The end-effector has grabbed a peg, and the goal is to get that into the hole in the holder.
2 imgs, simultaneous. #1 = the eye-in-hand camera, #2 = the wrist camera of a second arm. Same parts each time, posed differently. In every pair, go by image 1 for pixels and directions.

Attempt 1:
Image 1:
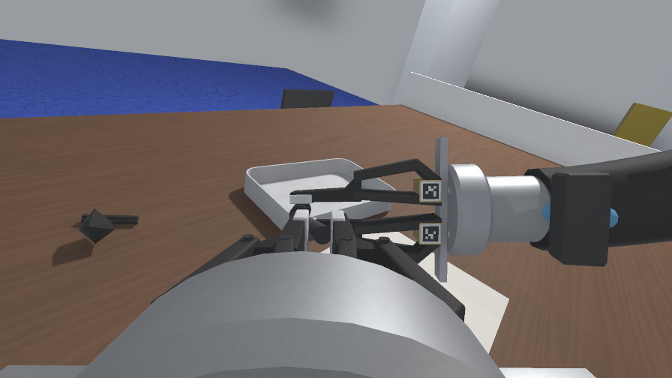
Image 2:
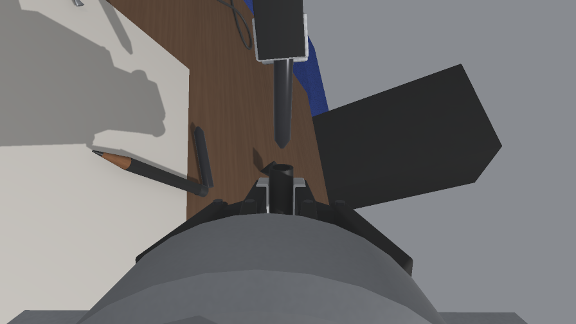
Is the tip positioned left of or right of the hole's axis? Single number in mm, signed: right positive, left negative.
0.0
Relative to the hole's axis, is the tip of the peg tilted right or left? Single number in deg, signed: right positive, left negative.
-18
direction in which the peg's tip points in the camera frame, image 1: [-0.33, -0.06, 0.94]

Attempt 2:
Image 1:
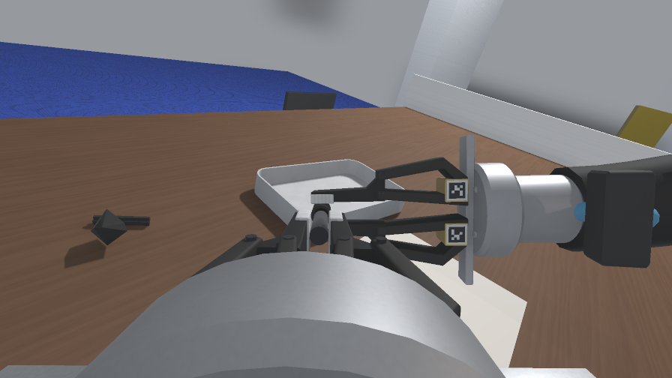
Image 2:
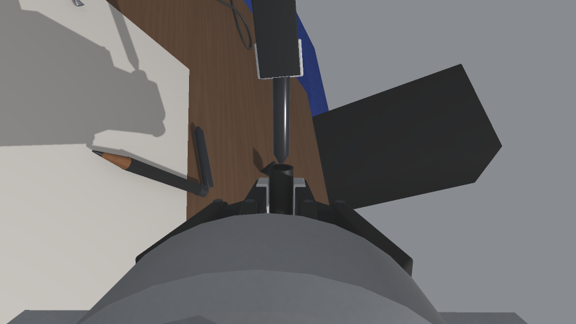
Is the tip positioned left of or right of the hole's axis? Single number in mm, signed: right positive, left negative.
0.0
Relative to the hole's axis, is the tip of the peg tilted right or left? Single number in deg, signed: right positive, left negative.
0
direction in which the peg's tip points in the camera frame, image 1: [-0.03, -0.08, 1.00]

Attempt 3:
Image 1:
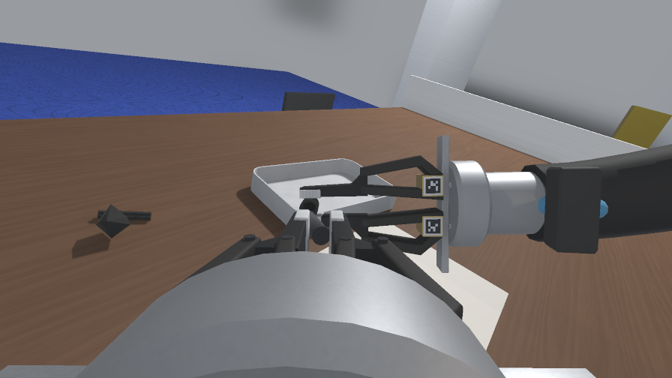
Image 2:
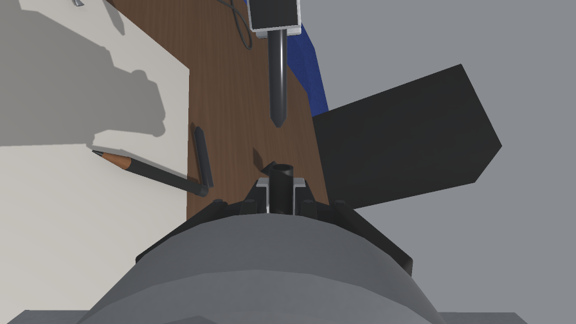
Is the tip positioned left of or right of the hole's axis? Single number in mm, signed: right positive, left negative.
0.3
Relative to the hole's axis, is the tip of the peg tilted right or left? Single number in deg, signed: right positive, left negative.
-10
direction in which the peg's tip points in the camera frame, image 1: [-0.21, -0.08, 0.97]

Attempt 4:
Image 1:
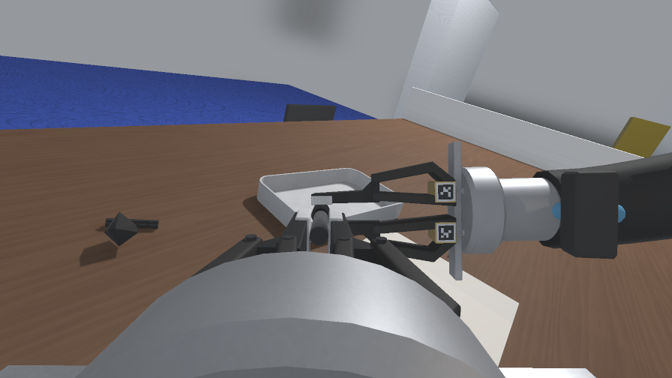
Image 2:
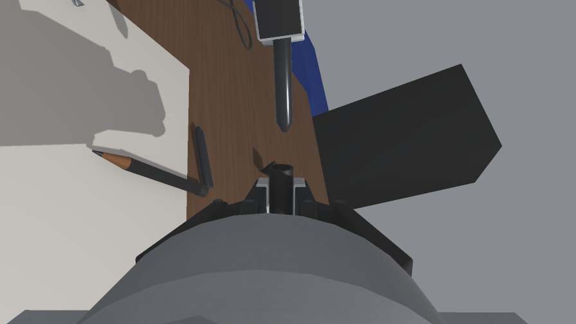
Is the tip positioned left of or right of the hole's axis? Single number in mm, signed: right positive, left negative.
0.8
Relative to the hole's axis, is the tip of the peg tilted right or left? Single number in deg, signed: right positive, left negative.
0
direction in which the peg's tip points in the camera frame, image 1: [-0.03, -0.08, 1.00]

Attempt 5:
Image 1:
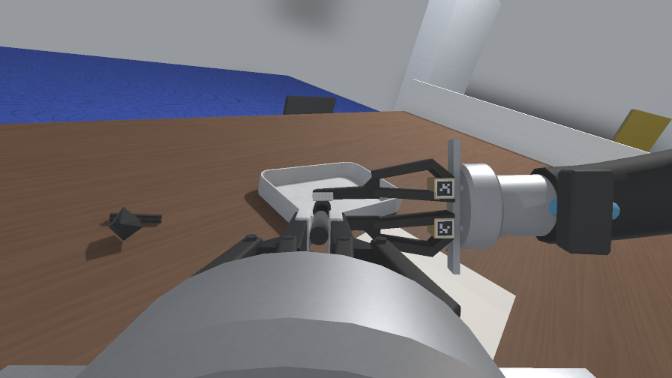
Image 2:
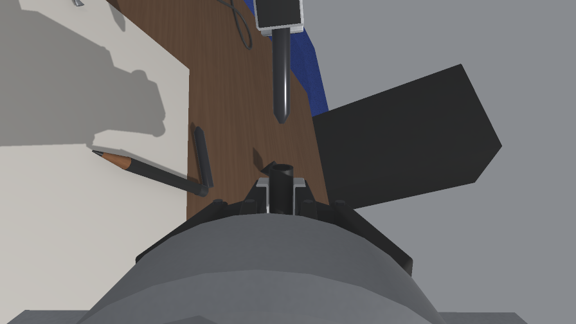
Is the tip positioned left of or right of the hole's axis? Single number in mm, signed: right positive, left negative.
-0.2
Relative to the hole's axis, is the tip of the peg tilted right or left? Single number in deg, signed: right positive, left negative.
0
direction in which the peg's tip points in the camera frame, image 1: [-0.03, -0.08, 1.00]
